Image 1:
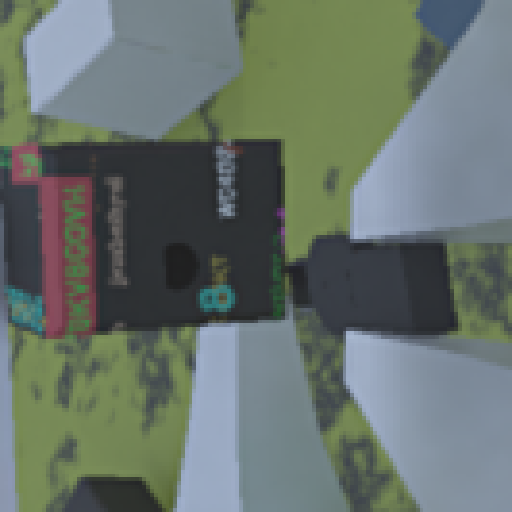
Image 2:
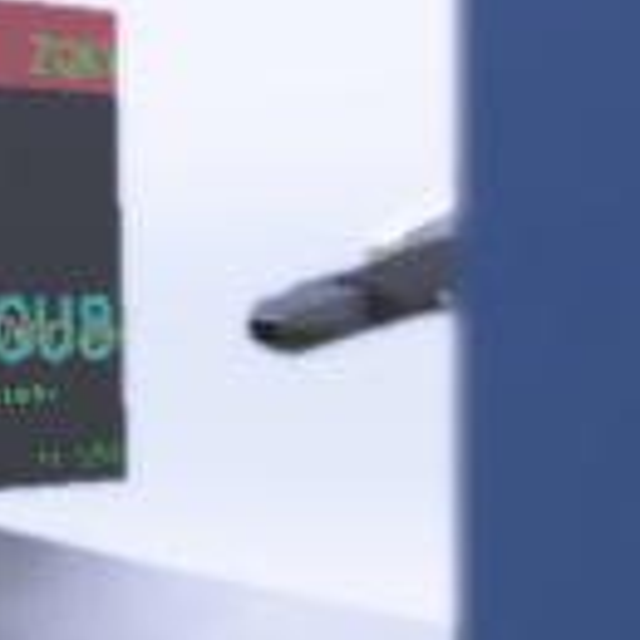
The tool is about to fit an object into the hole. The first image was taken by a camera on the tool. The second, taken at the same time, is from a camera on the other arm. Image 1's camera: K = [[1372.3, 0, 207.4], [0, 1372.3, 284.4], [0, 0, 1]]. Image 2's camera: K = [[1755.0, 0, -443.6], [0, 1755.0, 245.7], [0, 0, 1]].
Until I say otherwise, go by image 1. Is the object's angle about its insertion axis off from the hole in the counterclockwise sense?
Yes.
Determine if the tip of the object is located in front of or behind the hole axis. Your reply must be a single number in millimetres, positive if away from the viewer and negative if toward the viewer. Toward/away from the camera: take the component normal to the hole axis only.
+6.7
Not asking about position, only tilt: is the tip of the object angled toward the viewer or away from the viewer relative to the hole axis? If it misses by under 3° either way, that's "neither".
away
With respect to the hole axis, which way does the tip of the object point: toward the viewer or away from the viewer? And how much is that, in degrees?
away, 10°
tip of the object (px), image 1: (296, 283)
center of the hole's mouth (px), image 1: (177, 266)
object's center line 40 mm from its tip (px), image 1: (409, 288)
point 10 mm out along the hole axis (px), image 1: (204, 270)
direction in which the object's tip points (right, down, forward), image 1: [-0.23, -0.01, 0.97]
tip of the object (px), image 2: (261, 329)
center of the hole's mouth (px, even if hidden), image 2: (52, 255)
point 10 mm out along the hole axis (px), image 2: (134, 256)
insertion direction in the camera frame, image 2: [-0.87, -0.01, -0.50]
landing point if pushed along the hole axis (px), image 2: (63, 332)
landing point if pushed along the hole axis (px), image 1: (219, 270)
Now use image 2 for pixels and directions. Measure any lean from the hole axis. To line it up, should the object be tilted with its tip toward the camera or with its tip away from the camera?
Tilt it 4° with its tip away from the camera.
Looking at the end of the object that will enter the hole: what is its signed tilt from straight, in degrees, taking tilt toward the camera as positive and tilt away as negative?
4°
